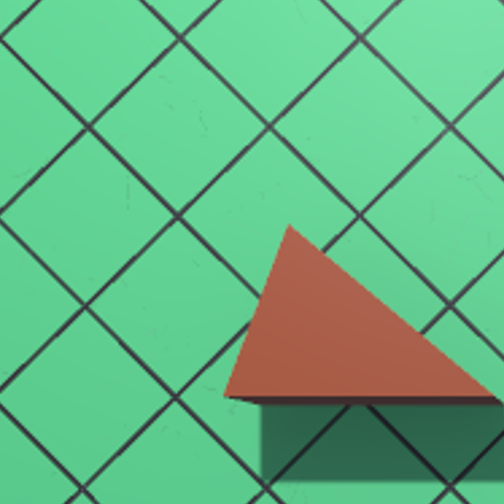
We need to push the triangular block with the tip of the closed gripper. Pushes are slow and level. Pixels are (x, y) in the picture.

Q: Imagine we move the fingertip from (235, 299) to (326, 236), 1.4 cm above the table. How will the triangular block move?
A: It slides, and turns clockwise by about 25° (seen from above).

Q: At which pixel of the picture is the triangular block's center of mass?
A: (349, 346)
